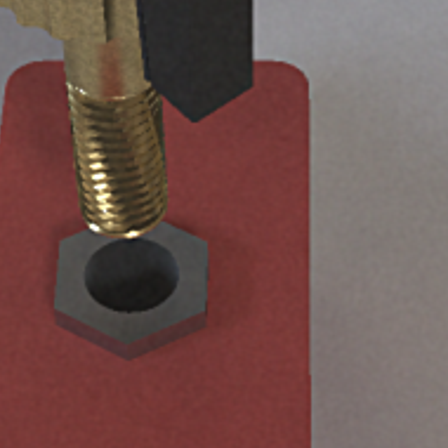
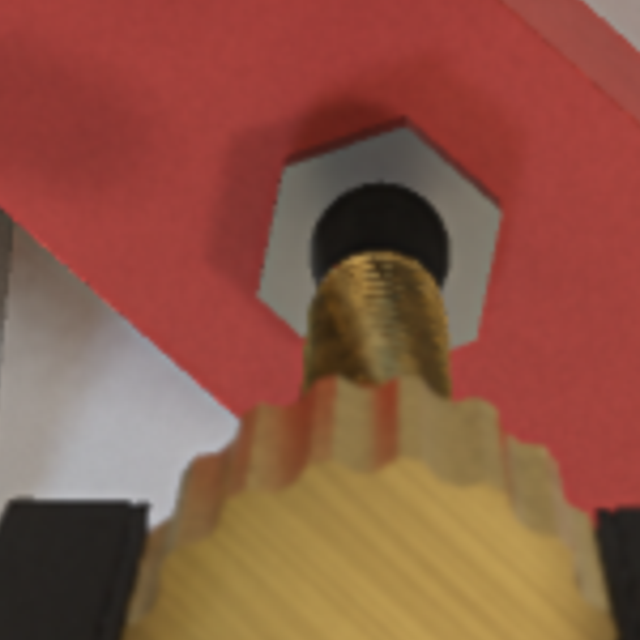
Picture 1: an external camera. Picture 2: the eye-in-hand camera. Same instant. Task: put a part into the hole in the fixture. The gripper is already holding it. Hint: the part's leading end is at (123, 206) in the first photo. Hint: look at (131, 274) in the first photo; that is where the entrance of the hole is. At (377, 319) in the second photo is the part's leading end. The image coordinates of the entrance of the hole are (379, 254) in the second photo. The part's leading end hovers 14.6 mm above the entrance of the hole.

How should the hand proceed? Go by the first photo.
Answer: It's lined up and straight, so push it straight in.
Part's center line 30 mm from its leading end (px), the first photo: (110, 48)
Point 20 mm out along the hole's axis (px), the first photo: (123, 179)
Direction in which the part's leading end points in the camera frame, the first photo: [0.10, 0.68, 0.73]
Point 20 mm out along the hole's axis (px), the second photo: (378, 341)
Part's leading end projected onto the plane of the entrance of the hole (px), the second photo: (378, 257)
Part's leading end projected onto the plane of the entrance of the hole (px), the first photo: (129, 275)
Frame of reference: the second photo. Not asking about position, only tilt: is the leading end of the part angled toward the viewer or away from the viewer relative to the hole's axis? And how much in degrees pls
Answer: 0°
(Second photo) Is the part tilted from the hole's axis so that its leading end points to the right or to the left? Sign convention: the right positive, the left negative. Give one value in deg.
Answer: 0
